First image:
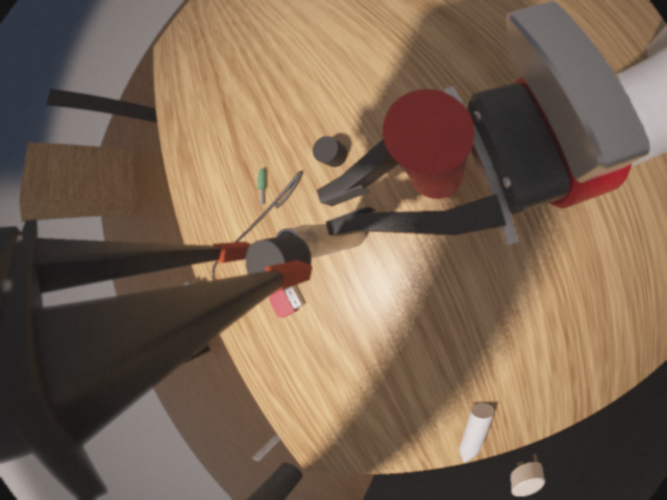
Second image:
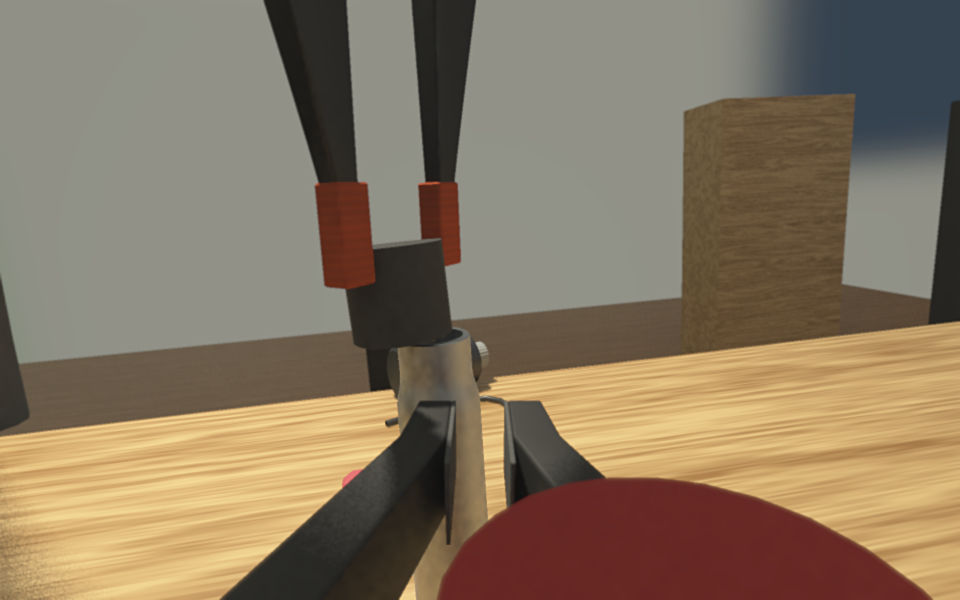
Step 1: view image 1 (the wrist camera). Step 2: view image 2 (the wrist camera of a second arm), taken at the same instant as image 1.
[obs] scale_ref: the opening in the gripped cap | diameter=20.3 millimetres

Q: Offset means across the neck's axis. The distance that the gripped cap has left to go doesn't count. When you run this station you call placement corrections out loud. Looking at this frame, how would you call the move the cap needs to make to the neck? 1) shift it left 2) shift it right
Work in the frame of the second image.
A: 2
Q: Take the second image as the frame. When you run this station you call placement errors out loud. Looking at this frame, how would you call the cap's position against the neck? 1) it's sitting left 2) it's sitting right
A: 1
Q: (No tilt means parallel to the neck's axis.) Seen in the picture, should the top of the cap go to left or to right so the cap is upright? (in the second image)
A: right
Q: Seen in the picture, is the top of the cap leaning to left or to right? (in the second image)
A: left
